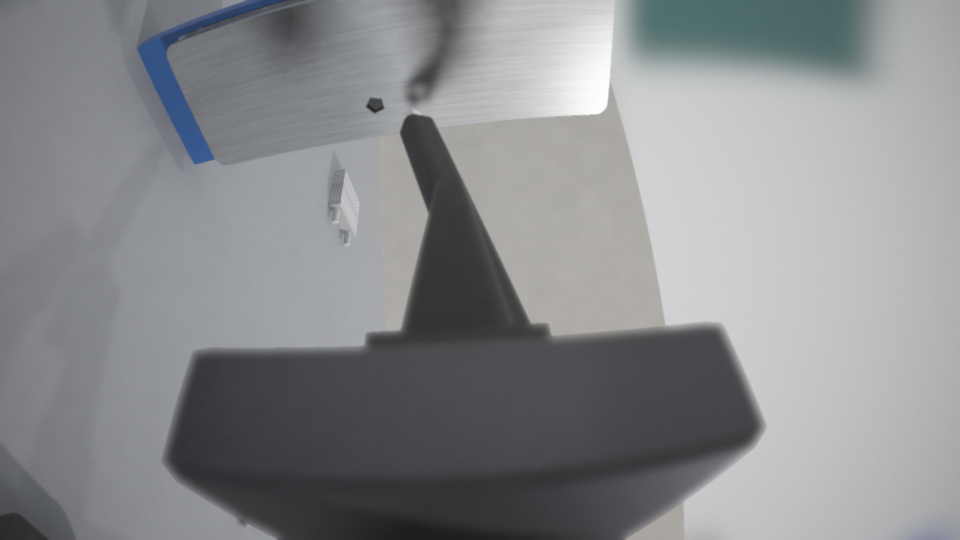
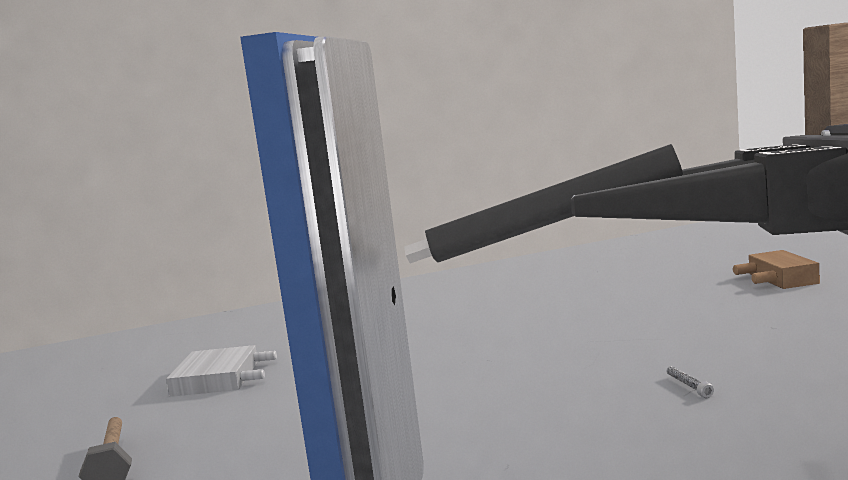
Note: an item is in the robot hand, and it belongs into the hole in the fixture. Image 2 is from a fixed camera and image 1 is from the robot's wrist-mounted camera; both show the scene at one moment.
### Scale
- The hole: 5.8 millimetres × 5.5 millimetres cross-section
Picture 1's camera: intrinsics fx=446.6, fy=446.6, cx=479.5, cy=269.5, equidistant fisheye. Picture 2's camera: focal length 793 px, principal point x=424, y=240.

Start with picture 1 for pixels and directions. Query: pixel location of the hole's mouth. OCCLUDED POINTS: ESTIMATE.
x=375, y=105
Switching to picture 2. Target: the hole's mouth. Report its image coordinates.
x=393, y=295
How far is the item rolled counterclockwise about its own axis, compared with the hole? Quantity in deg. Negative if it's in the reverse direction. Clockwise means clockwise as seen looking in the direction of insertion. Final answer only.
-28
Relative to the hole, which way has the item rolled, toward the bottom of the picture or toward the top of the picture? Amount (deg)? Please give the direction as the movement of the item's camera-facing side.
Up, 28 deg
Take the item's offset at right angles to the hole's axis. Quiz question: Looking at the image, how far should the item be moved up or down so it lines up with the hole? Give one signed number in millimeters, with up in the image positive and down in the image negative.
-11.2 mm
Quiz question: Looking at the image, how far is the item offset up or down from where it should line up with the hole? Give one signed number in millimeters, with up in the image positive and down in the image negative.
+11.2 mm
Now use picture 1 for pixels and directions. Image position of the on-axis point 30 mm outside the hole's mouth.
x=362, y=163
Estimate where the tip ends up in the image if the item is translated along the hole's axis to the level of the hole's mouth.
x=412, y=107
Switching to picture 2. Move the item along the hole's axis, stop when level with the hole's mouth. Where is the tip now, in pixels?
x=390, y=256
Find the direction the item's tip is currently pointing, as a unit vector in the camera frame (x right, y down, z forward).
[-0.93, 0.32, 0.19]
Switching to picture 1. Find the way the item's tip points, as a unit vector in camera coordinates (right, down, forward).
[-0.32, -0.74, 0.60]
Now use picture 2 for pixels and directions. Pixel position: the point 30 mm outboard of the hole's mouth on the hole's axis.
x=498, y=288
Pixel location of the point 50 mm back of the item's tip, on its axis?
x=576, y=196
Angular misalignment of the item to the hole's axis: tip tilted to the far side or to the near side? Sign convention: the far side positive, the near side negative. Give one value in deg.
1
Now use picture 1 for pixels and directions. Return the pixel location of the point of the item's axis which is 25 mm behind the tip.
x=431, y=163
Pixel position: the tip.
x=411, y=115
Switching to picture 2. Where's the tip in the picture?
x=407, y=255
